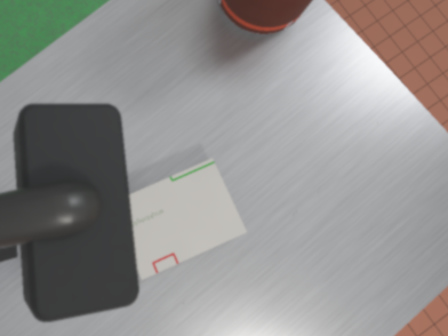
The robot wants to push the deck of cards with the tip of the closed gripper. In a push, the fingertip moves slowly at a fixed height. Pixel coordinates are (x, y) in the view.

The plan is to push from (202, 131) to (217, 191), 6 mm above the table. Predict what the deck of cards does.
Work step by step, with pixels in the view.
In the view, it goes mostly down.
The center of mass is at (177, 217).
The push's line passes right of the center of mass.
Pushing down, right of the center of mass, turns it clockwise.
Answer: It slides, and turns clockwise by about 30° (seen from above).
